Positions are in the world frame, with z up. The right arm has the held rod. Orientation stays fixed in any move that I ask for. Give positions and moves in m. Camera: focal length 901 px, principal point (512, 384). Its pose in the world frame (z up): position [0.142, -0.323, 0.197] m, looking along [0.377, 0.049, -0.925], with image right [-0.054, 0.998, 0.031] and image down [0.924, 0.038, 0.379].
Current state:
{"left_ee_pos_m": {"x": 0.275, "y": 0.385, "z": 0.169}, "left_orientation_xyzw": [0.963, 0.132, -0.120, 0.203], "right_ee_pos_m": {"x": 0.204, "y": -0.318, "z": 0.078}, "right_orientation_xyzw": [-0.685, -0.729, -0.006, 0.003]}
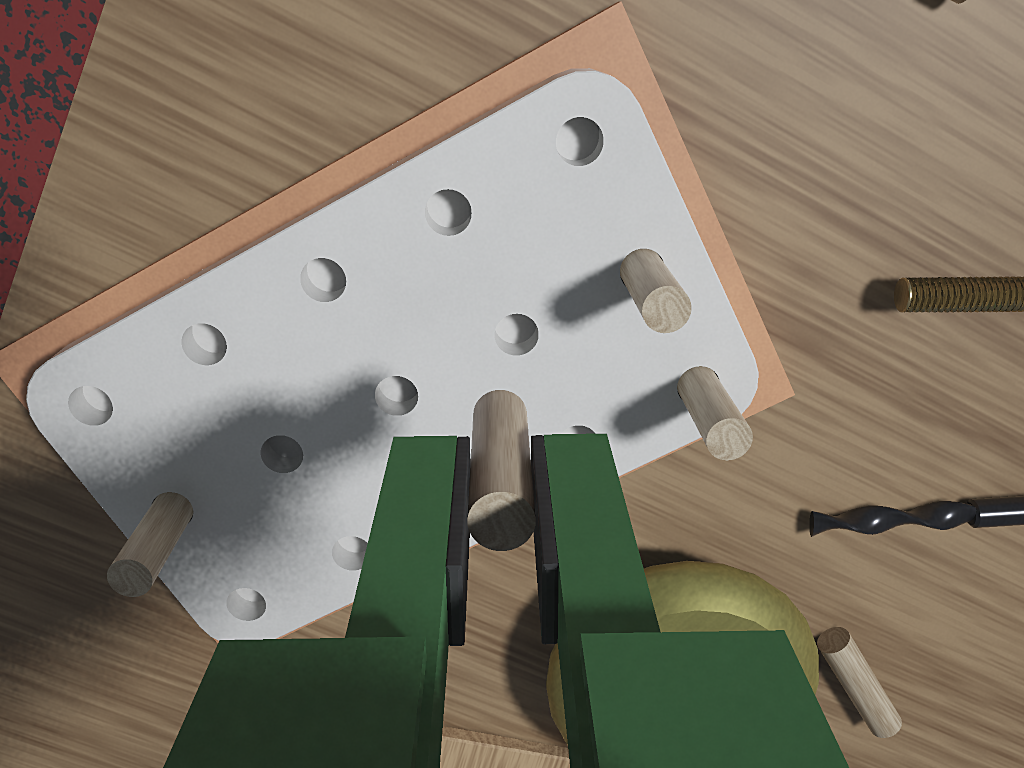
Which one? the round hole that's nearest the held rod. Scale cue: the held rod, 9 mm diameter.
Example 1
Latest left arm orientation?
[0.963, 0.132, -0.120, 0.203]
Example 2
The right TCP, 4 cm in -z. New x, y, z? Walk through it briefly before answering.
Now at {"x": 0.204, "y": -0.318, "z": 0.078}
Move by {"x": 0.000, "y": 0.000, "z": -0.040}
x: 0.204 + 0.000 = 0.204
y: -0.318 + 0.000 = -0.318
z: 0.078 - 0.040 = 0.038
So: {"x": 0.204, "y": -0.318, "z": 0.038}
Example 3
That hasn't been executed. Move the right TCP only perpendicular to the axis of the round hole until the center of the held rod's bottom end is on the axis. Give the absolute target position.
{"x": 0.205, "y": -0.314, "z": 0.078}
